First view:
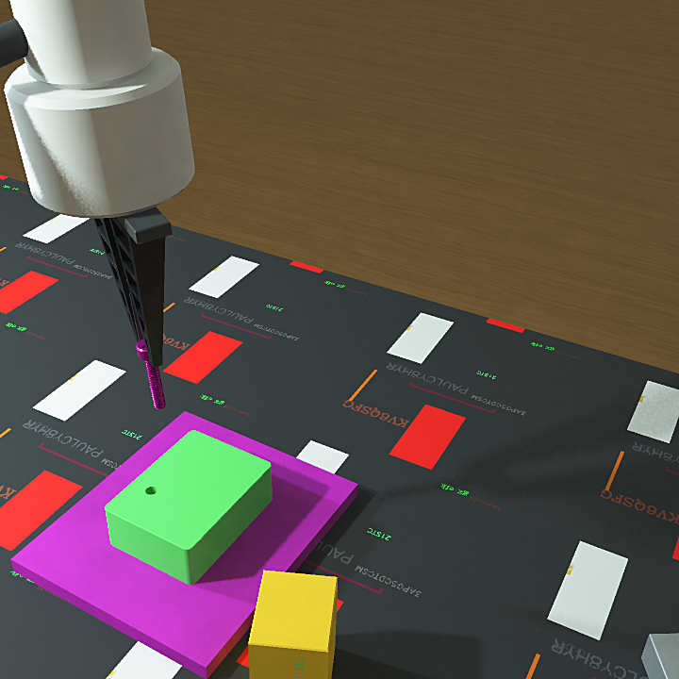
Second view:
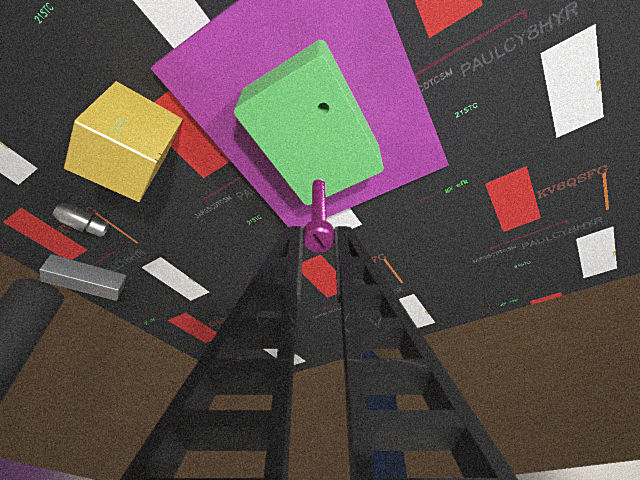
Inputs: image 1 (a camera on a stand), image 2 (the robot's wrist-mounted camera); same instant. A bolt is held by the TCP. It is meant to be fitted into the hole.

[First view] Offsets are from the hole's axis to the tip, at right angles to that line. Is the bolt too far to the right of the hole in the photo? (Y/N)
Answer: Y
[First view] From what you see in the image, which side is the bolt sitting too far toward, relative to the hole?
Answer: The right
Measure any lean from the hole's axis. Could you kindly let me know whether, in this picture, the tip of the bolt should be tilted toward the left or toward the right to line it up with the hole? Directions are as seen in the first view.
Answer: The tip should be tilted toward the left.
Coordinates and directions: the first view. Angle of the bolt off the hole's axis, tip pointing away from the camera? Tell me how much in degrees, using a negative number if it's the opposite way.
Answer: 1
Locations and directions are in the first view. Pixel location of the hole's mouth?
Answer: (151, 490)
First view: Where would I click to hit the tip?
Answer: (160, 405)
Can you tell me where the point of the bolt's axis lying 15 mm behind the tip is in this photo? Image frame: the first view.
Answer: (155, 382)
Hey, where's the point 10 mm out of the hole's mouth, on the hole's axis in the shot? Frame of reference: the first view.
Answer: (149, 476)
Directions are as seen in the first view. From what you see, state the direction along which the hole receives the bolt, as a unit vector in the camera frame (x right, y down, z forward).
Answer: [-0.03, 0.83, 0.56]
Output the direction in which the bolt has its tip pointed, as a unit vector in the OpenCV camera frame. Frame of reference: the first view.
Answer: [0.04, 0.81, 0.59]
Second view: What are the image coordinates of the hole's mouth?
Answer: (323, 108)
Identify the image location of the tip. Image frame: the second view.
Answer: (318, 184)
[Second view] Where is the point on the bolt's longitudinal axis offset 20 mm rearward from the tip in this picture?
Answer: (318, 210)
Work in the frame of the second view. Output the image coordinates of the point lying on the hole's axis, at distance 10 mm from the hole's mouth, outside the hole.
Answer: (323, 117)
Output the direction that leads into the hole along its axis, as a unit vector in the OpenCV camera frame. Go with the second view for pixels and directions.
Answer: [0.01, -0.70, 0.71]
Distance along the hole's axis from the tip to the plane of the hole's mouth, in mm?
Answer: 55.9 mm
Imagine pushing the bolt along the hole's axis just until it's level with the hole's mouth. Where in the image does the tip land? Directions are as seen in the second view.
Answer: (319, 124)
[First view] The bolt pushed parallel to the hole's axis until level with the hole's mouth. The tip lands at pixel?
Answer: (168, 487)
